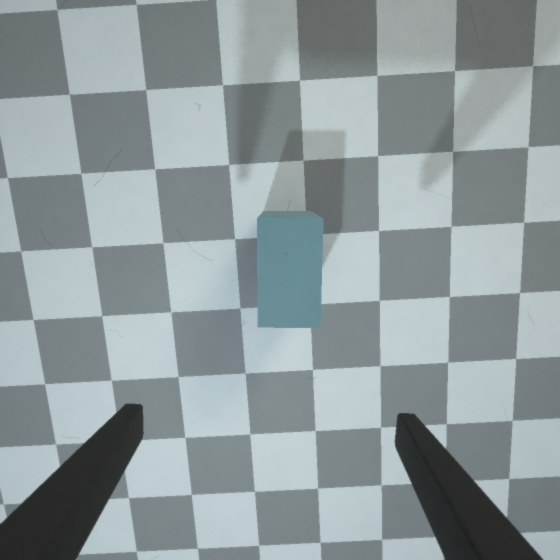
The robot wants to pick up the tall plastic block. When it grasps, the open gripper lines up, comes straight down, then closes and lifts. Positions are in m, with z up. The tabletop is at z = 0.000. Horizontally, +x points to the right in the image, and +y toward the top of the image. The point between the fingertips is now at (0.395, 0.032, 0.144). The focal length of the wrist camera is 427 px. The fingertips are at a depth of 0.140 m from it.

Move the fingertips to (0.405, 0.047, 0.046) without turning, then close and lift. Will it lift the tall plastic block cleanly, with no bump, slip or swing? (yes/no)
yes

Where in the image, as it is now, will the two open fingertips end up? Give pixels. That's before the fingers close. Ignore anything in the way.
(216, 301) and (368, 306)

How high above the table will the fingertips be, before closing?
0.046 m
